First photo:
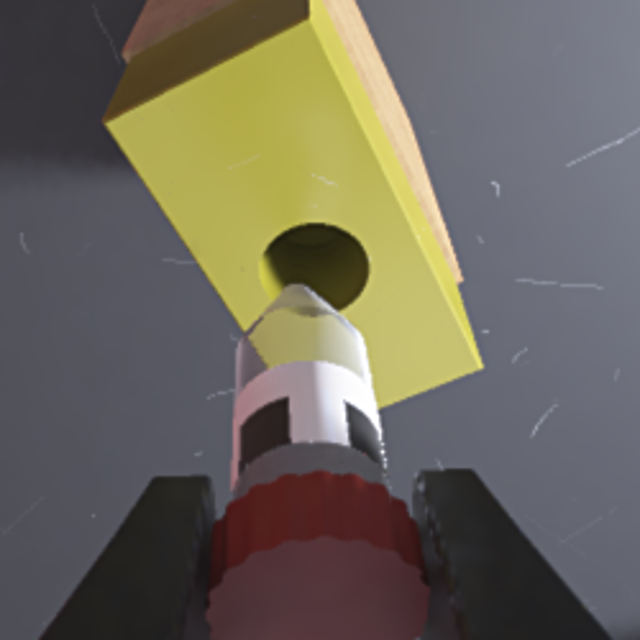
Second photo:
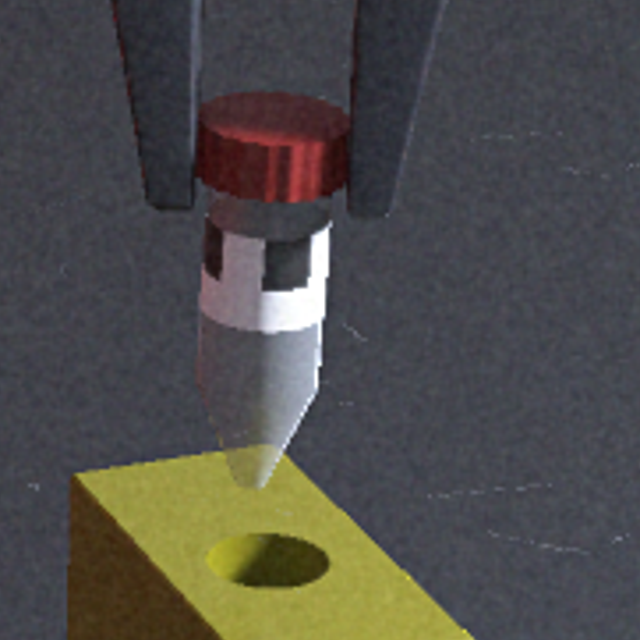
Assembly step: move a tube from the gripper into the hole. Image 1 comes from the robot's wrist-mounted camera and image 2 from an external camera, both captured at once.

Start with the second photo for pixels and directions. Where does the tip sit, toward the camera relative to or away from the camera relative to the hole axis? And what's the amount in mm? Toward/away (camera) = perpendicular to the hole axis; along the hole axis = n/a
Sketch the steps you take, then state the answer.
The second photo: tip at [249, 482], hole at [268, 560]
The first photo: tip at [296, 295], hole at [314, 271]
Let g be the gap along the axis, d the offset away from the second photo's camera, and s the offset to the right in the second photo
s ≈ -3.3 mm
In the second photo it looks 11.6 mm out along the axis: 0.89 g + 0.45 d = 11.6
In the first photo it looks 3.6 mm out along the axis: 0.52 g - 0.85 d + 0.03 s = 3.6
Solving: g = 11.6 mm, d = 2.8 mm
So: Away, 2.8 mm

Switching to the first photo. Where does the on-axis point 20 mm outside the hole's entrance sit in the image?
[319, 340]

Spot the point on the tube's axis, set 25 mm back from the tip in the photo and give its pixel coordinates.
[303, 398]

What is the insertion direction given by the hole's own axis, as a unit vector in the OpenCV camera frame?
[-0.03, -0.55, 0.83]

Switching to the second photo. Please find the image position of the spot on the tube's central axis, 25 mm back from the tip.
[260, 330]

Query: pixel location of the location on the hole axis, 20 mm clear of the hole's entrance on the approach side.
[273, 440]

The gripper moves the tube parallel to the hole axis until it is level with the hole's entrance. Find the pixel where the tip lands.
[247, 551]

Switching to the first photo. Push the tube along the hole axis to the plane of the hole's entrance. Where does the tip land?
[294, 258]
